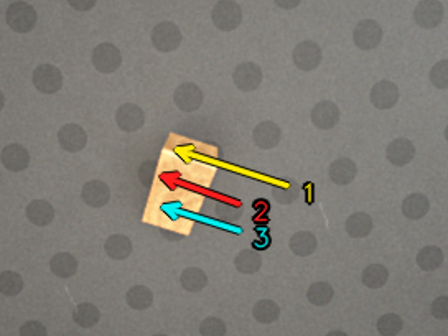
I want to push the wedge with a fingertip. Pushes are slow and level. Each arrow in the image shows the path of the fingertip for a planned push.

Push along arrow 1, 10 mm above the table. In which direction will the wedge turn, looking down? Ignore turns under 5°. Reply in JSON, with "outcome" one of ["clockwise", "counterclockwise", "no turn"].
{"outcome": "counterclockwise"}
